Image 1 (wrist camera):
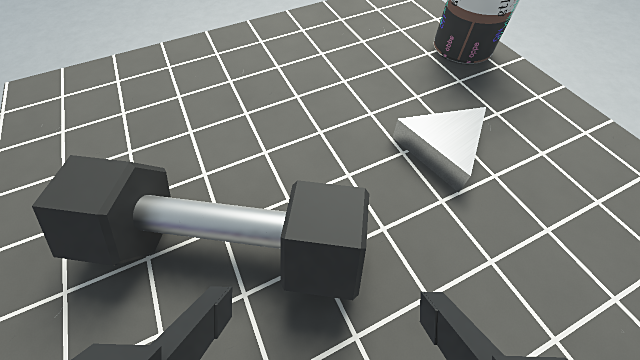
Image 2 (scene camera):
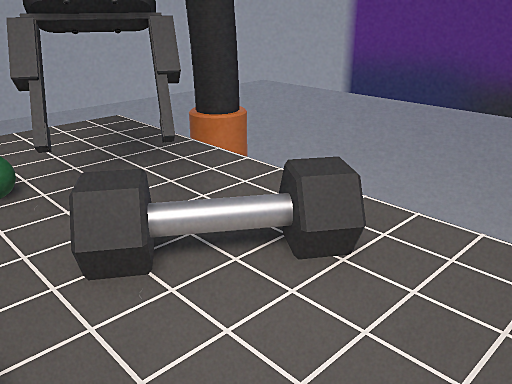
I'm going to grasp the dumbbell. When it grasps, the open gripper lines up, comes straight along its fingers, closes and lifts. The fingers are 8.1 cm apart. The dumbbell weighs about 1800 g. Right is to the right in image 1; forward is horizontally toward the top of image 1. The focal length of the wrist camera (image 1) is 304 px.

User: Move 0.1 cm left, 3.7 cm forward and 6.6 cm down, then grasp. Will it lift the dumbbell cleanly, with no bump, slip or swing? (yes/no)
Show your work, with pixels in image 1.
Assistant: Open fingertips: (263, 265) and (382, 268)
Their height above the table: 0.8 cm
Way in: clear.
The fingers overlap it by 4.1 cm from their tips.
Width at the pads: 4.7 cm
Once gripped, the pads press on it about 5° from head-on.
Weight: about 1800 g
Center of mass: (216, 221)
That's more twist than the pads can resist.
Answer: no
